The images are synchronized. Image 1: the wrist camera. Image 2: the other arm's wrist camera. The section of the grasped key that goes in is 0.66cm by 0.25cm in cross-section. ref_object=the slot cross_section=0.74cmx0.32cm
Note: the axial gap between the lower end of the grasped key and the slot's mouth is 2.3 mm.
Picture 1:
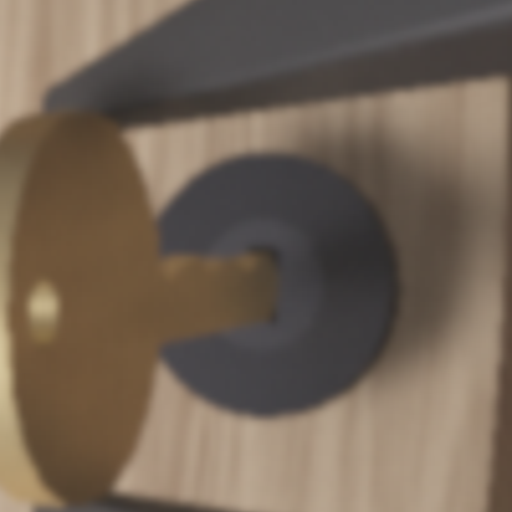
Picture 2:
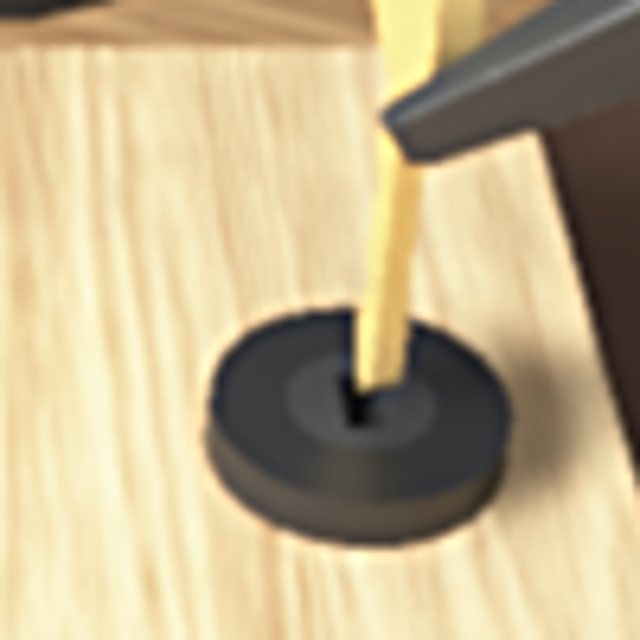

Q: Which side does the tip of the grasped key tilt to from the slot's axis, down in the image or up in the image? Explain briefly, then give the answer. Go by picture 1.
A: Tip at (266, 284)
50 mm back along its center line: (51, 310)
If it were straight, that would be at (68, 260)
The difference has a component of 51.7 px down in the image
At about 15.4 px/mm, that's 51.7 / 15.4 = 3.4 mm
Its tail end leans asin(3.4 / 50) = 4° that way, so its tip points up in the image
Final answer: Up
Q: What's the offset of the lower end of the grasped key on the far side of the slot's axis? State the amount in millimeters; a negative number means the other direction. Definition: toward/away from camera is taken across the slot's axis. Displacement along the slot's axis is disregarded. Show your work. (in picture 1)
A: Picture 1: tip at (266, 284), slot at (262, 284)
Picture 2: tip at (375, 380), slot at (360, 401)
Let g be the gap along the axis, d the offset away from picture 1's camera, and s the offset downward in picture 1
s ≈ -0.1 mm
In picture 1 it looks -0.5 mm out along the axis: 0.26 g + 0.96 d = -0.5
In picture 2 it looks 1.9 mm out along the axis: 0.77 g - 0.1 d - 0.63 s = 1.9
Solving: g = 2.2 mm, d = -1.1 mm
Final answer: -1.1
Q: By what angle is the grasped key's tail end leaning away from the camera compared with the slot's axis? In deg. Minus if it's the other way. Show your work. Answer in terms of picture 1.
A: Tip at (266, 284)
50 mm back along its center line: (51, 310)
If it were straight, that would be at (68, 260)
The difference has a component of 12.4 px away from the camera
At about 14.01 px/mm, that's 12.4 / 14.01 = 0.9 mm
Its tail end leans asin(0.9 / 50) = 1° that way, so its tip points towards the camera
Final answer: 1
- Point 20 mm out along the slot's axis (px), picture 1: (201, 277)
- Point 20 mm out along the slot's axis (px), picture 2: (382, 215)
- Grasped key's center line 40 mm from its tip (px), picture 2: (416, 12)
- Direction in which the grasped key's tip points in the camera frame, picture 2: [0.00, 0.76, 0.65]
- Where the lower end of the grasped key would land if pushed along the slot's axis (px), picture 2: (372, 401)
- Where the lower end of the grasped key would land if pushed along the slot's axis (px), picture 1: (272, 284)
